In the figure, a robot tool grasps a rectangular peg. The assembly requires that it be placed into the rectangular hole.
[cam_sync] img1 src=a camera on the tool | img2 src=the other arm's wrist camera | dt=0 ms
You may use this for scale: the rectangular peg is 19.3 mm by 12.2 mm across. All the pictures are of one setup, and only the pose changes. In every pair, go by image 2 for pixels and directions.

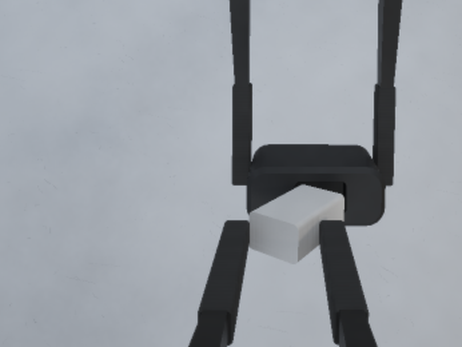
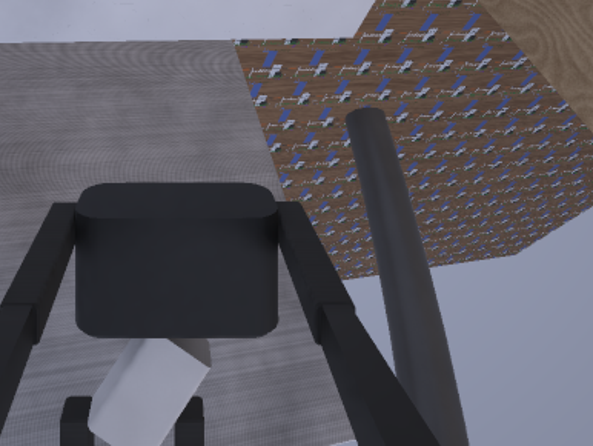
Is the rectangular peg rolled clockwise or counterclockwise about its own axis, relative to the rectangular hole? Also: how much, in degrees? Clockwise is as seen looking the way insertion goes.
0°
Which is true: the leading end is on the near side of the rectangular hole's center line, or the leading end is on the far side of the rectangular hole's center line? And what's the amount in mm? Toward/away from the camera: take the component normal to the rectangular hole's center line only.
0 mm
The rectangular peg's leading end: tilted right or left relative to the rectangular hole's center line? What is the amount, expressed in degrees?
34° right
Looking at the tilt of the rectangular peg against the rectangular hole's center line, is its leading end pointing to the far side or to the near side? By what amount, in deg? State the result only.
2° to the far side

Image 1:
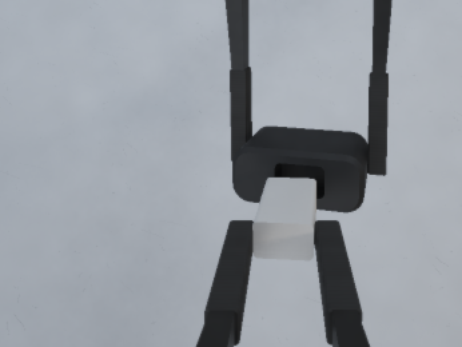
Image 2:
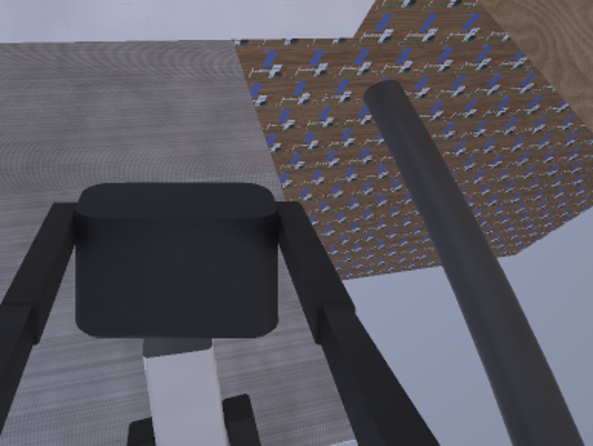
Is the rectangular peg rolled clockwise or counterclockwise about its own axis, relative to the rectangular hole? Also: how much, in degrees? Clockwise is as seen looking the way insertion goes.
0°
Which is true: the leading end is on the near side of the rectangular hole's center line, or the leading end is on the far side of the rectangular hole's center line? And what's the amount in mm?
2 mm to the far side
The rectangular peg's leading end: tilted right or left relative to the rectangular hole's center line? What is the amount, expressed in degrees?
8° left
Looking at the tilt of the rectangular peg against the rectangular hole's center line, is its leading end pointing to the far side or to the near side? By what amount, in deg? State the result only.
3° to the near side

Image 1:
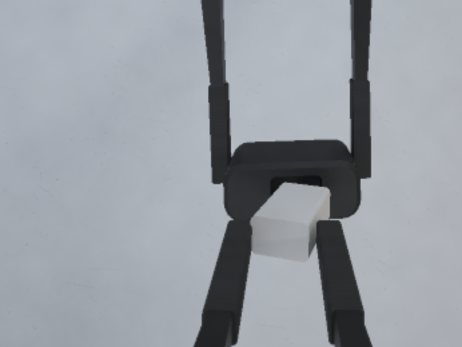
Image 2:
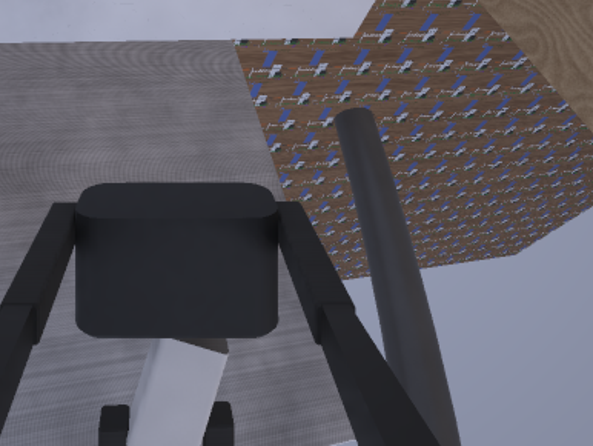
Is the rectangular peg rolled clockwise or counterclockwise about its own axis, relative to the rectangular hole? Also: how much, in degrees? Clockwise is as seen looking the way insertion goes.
2° clockwise
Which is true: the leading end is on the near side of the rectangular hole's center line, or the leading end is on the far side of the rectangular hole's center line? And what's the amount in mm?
1 mm to the far side
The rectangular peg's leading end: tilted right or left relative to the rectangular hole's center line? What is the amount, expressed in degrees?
18° right
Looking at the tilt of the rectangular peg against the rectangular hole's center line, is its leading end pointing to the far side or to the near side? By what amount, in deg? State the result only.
2° to the far side
